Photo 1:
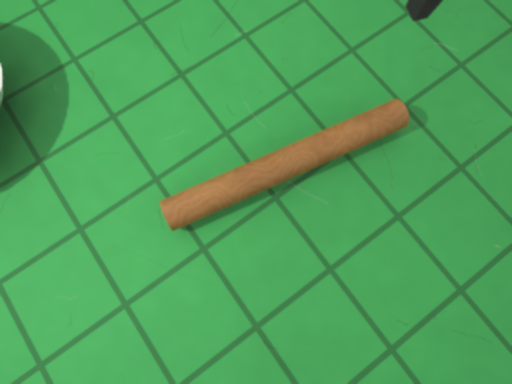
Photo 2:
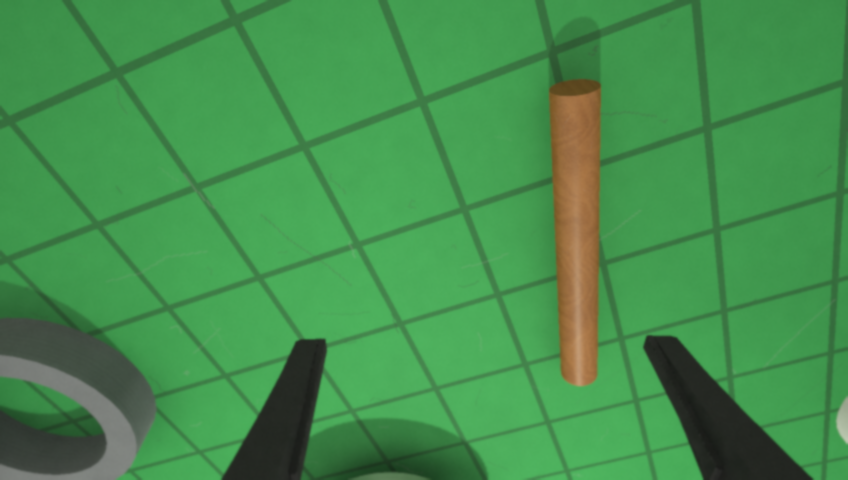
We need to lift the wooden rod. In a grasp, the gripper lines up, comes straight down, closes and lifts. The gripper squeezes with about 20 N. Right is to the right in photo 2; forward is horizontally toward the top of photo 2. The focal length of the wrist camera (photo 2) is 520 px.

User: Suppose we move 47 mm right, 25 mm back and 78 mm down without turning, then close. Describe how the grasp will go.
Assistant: The fingers miss it, and close on air.

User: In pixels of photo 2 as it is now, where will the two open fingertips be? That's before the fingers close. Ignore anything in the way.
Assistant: (480, 249) and (676, 247)
